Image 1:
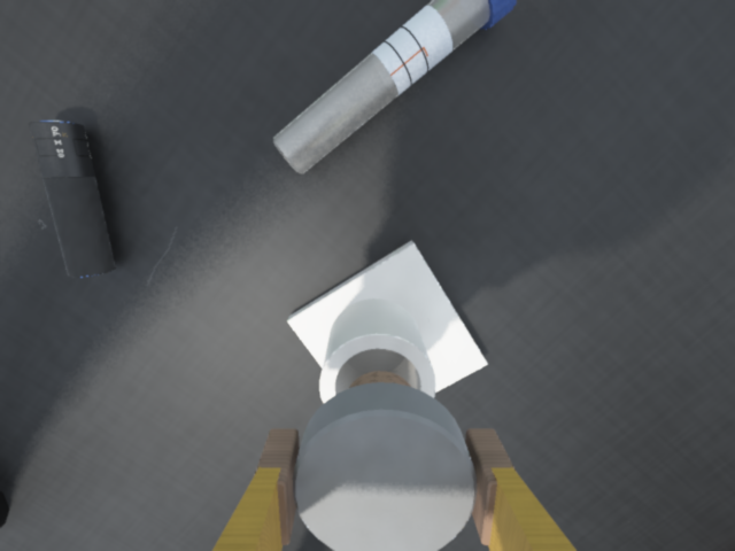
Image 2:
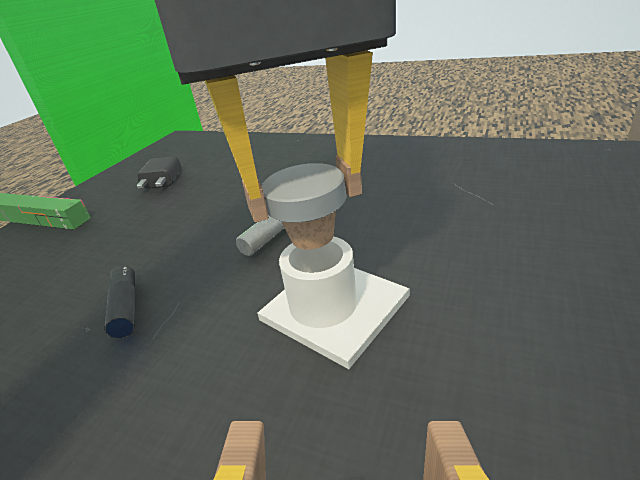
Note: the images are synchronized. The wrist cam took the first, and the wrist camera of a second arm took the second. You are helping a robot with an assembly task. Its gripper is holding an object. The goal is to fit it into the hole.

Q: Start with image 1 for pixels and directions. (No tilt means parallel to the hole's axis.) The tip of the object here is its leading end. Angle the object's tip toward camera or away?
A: toward
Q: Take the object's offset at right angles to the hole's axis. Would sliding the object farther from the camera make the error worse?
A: No
